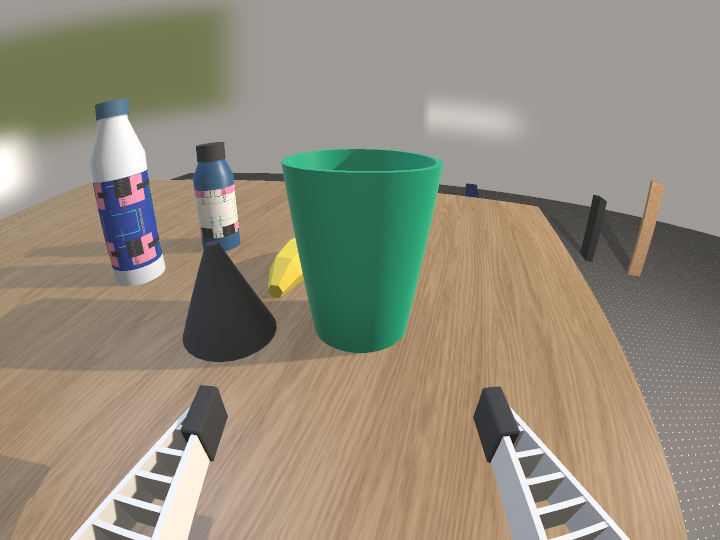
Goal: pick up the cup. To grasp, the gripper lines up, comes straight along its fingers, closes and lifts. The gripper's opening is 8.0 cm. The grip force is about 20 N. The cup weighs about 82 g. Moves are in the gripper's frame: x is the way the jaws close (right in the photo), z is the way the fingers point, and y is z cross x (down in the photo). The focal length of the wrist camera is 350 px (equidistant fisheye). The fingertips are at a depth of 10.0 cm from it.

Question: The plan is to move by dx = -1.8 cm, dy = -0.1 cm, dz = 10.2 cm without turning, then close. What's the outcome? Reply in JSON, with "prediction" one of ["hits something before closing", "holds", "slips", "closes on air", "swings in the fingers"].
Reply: {"prediction": "hits something before closing"}

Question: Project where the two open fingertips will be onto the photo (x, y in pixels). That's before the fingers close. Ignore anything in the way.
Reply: (248, 259) and (391, 260)

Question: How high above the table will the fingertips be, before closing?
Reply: 5.1 cm

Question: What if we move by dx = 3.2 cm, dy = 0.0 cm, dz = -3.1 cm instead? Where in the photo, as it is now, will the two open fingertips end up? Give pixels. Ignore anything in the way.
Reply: (317, 498) and (600, 463)

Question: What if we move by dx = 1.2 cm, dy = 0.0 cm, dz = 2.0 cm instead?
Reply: (272, 362) and (494, 360)

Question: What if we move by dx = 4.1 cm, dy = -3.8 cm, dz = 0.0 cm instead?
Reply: (352, 303) and (621, 297)
